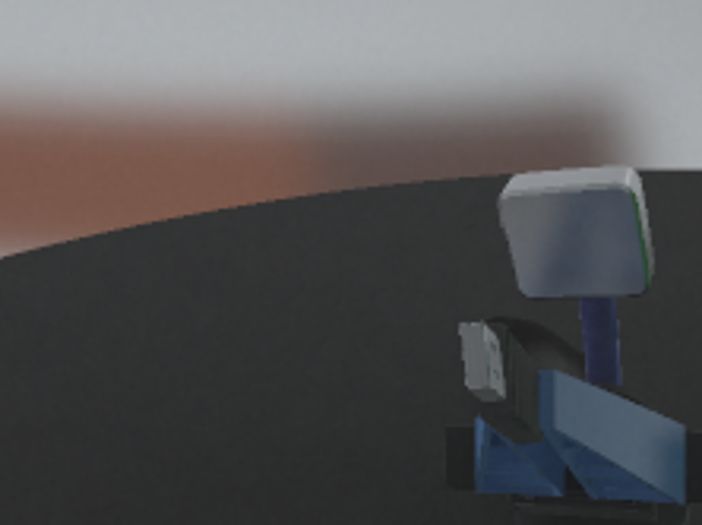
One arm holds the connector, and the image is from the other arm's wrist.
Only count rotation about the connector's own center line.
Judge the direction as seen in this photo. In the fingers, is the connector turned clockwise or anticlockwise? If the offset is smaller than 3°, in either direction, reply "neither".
anticlockwise

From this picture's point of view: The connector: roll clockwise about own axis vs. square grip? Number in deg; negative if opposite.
-7

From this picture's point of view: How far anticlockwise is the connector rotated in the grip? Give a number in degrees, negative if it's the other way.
7

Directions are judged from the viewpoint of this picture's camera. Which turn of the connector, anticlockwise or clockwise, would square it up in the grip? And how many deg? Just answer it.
clockwise, 7°
